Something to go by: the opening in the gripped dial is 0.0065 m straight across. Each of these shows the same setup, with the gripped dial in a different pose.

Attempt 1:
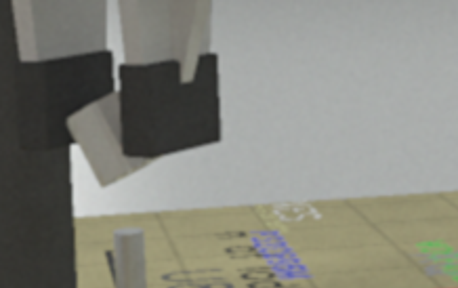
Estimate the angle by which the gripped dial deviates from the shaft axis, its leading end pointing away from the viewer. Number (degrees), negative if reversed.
-12.0

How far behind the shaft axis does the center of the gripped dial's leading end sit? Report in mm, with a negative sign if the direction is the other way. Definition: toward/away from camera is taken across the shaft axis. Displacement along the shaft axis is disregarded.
2.7

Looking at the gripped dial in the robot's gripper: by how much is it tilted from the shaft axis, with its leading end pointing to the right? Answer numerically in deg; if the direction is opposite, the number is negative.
25.1
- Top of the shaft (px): [128, 231]
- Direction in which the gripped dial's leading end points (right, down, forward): [0.47, 0.87, -0.13]
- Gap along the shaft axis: 11.9 mm

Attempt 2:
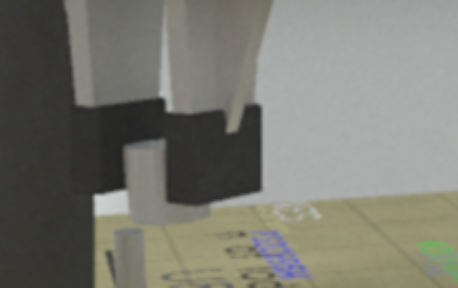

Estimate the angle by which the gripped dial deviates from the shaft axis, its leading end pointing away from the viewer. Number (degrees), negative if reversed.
-2.0

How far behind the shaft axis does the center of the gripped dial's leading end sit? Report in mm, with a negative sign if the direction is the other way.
7.8

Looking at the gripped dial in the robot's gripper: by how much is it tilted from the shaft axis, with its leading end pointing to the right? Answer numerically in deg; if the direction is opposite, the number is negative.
1.9
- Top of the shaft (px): [128, 231]
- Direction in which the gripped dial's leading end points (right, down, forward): [0.08, 1.00, 0.01]
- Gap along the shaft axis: 0.5 mm

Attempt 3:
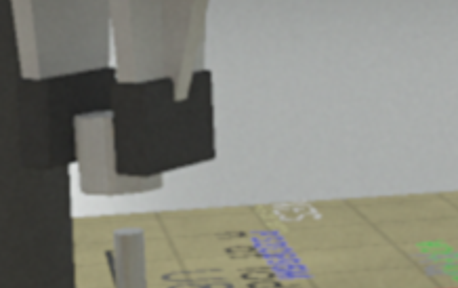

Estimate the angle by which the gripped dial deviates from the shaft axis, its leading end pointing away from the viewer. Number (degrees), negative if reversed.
-2.9

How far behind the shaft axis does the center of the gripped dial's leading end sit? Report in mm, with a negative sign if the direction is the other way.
0.9

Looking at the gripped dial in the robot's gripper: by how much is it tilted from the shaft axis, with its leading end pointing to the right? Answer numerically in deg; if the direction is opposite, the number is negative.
1.2
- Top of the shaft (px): [128, 231]
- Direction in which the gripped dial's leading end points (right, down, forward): [0.07, 1.00, 0.00]
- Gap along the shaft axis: 8.1 mm

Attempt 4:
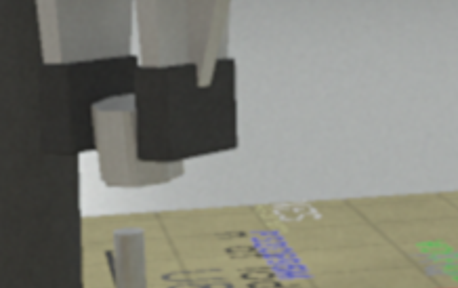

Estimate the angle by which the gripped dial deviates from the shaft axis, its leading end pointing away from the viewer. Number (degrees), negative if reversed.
4.3

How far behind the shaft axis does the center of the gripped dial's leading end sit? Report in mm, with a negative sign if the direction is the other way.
-2.6

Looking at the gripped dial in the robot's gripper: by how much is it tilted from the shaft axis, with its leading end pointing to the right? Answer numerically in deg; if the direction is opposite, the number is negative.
3.5
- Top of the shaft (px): [128, 231]
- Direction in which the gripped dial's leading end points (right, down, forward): [0.10, 0.99, 0.12]
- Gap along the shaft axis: 11.1 mm

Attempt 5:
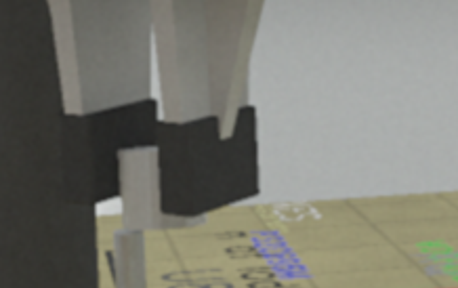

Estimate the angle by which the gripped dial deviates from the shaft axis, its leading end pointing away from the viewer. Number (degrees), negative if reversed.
-5.6

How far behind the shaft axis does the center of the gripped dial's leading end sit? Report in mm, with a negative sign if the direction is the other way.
-1.7

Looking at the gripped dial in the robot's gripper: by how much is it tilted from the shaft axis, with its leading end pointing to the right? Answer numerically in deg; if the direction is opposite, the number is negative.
0.0
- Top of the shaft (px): [128, 231]
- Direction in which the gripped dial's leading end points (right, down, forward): [0.05, 1.00, -0.05]
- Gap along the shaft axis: 0.9 mm
